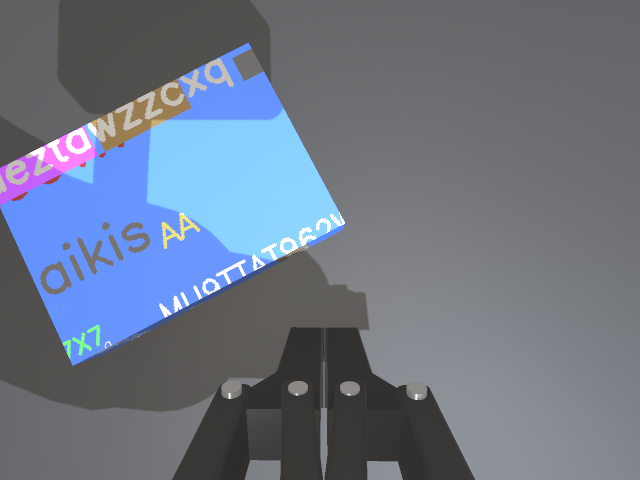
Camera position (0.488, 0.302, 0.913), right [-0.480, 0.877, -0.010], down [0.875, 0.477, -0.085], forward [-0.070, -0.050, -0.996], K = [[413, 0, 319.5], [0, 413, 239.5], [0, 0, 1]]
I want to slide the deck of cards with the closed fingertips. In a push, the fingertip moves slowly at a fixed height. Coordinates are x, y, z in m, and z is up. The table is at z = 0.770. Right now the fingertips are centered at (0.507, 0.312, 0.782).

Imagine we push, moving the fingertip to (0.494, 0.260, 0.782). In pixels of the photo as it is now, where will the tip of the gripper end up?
(201, 229)

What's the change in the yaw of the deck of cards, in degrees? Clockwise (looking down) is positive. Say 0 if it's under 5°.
0
